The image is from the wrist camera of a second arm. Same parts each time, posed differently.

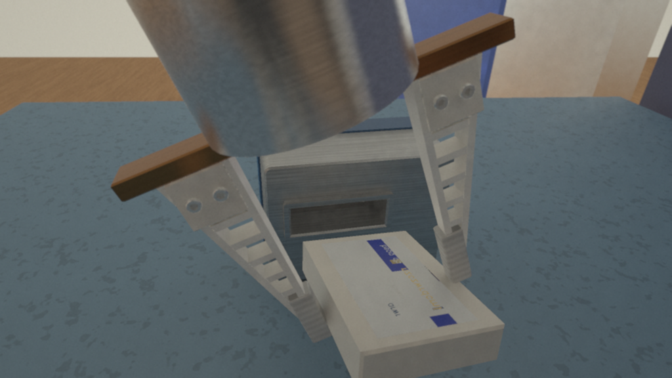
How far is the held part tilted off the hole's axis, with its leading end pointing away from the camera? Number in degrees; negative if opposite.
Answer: 6.9

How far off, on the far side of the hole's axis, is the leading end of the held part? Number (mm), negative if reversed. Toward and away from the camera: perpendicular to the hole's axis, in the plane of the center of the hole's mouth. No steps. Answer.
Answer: -2.5

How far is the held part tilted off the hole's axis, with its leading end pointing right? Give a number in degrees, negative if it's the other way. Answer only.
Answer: -7.7

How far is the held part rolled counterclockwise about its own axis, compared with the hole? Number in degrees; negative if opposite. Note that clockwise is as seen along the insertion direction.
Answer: -3.5

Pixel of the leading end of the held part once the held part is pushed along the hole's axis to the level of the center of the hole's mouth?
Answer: [339, 214]

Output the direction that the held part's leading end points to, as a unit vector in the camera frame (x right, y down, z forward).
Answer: [-0.30, -0.34, 0.89]

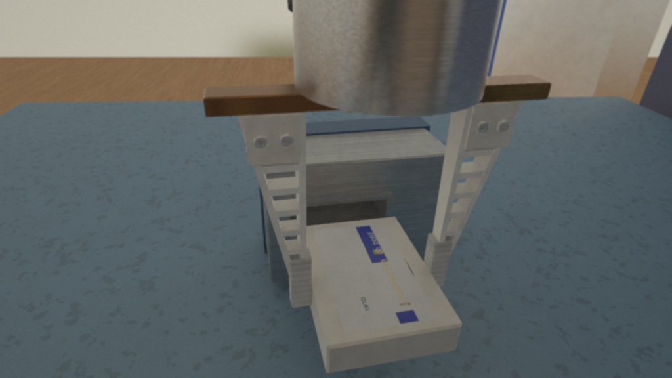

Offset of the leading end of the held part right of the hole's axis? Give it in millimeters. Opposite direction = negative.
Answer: 0.0

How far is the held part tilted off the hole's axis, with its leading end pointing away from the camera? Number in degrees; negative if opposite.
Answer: 0.0

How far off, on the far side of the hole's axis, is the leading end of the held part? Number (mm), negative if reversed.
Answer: 0.0

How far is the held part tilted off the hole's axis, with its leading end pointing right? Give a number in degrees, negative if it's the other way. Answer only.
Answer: 0.0

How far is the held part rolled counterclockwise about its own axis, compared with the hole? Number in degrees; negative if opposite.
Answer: 0.0

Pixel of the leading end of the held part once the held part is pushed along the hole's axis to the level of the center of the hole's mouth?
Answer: [339, 218]

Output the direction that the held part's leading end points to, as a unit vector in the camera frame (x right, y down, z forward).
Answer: [-0.22, -0.49, 0.84]
